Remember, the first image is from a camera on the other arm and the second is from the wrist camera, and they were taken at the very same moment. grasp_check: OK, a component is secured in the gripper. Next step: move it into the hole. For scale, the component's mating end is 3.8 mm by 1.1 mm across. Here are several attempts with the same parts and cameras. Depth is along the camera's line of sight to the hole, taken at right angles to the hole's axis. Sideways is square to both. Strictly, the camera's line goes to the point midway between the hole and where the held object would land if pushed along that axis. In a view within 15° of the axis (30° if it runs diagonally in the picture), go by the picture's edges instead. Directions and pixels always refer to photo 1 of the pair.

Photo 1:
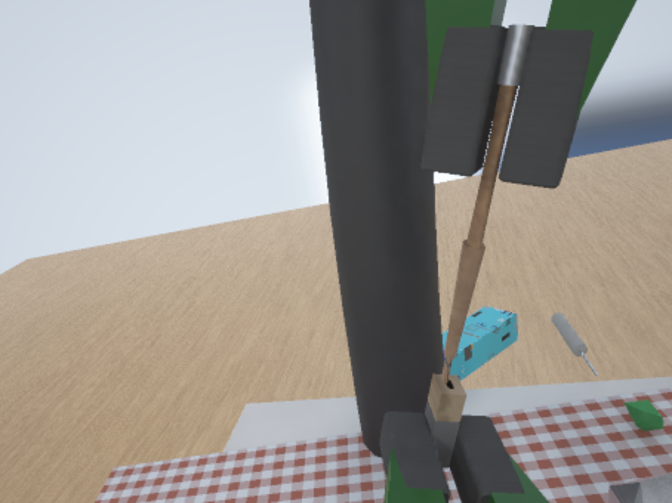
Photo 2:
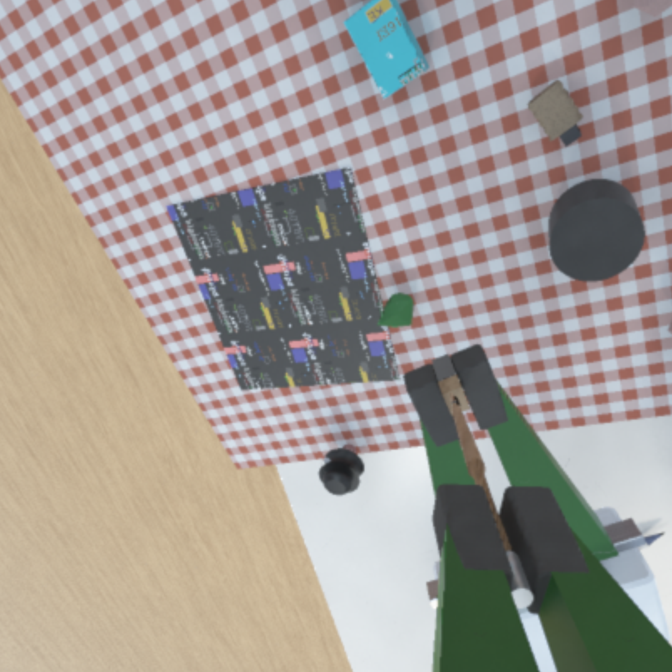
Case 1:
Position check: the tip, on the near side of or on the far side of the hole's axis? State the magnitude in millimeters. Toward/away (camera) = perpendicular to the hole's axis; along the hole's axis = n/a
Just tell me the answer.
Far side, 1.6 mm

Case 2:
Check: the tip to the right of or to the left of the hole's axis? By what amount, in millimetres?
Left, 1.4 mm

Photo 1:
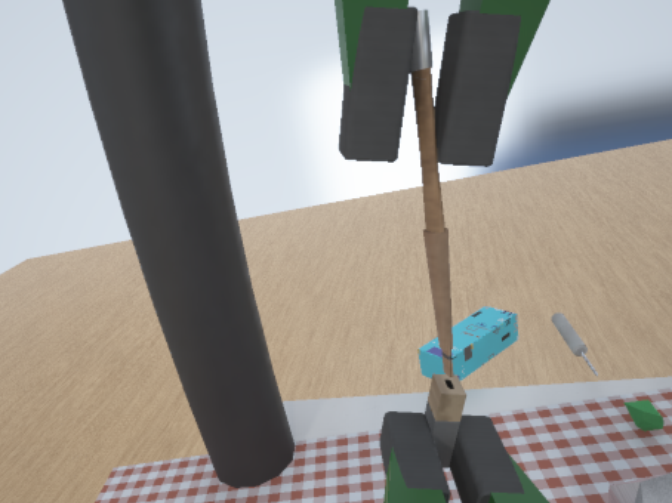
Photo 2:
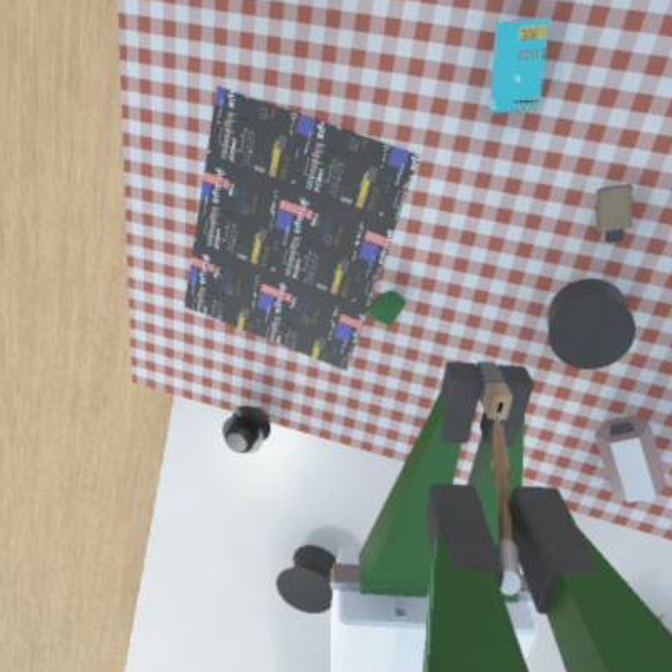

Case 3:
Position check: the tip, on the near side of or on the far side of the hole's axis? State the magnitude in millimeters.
Near side, 2.3 mm

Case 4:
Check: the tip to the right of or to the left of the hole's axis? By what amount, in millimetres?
Left, 0.7 mm

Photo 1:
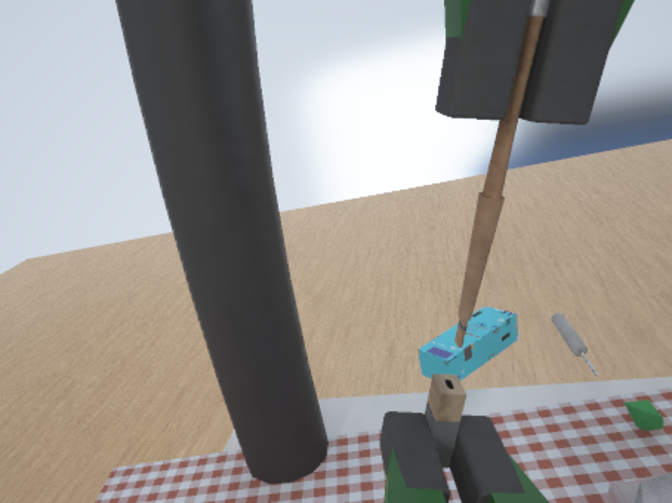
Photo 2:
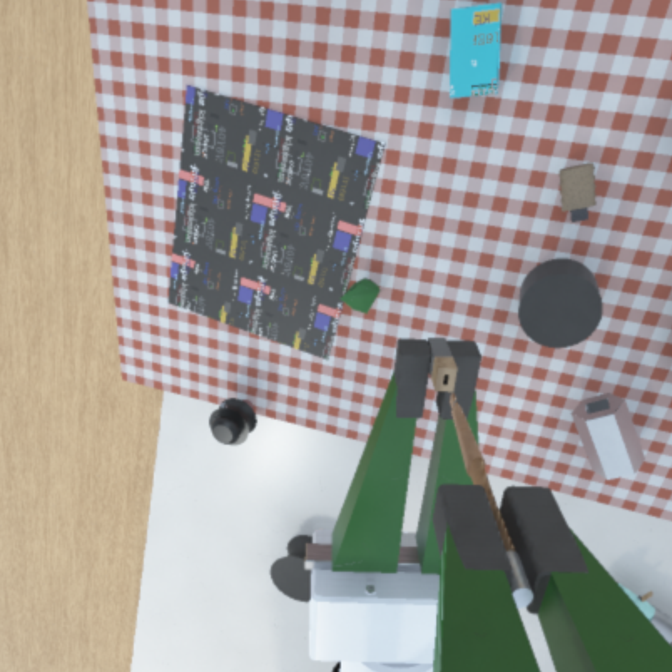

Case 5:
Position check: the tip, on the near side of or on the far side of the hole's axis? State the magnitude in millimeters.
0.0 mm

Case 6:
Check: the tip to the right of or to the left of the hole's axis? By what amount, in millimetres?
0.0 mm

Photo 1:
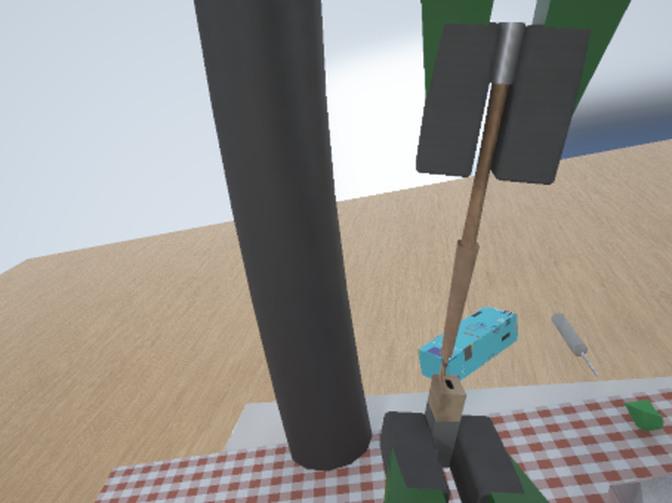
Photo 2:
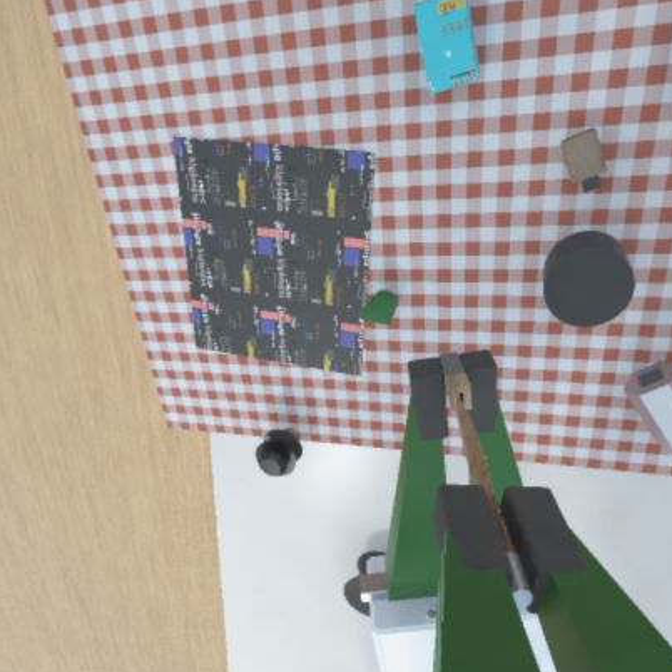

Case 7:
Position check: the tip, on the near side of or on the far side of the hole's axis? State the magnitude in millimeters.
Far side, 0.9 mm

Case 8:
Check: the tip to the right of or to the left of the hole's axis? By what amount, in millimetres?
Left, 2.1 mm
